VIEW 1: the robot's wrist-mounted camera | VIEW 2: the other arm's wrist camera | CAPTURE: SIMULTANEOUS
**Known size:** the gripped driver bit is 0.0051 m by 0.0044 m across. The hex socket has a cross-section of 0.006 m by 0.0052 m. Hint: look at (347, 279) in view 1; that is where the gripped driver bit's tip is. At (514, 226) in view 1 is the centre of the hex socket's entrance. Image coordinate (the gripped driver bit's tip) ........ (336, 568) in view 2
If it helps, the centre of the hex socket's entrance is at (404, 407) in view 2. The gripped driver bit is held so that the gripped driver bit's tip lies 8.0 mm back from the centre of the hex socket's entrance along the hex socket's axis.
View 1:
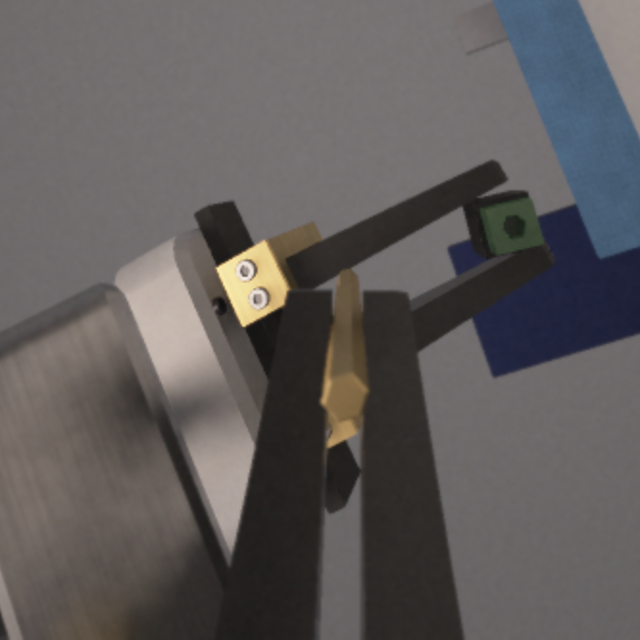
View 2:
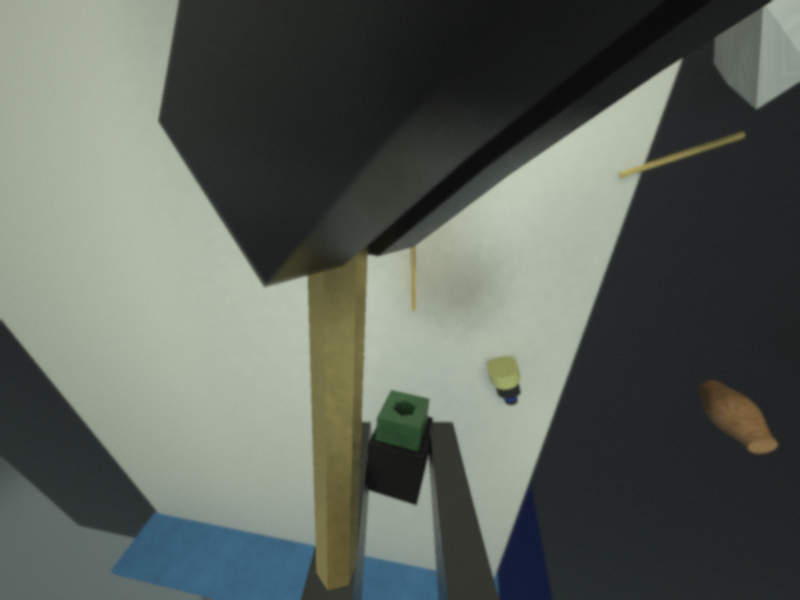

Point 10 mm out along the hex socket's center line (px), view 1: (526, 229)
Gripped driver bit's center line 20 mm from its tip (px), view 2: (337, 449)
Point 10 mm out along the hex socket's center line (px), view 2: (407, 375)
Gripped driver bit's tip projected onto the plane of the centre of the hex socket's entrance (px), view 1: (347, 273)
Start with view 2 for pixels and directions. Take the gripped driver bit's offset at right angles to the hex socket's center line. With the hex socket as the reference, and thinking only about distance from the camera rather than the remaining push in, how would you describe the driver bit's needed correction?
Further from the camera
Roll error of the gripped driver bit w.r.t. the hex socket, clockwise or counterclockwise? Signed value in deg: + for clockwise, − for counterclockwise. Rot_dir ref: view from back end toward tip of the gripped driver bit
0
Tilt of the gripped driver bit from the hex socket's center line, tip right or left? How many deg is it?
0°
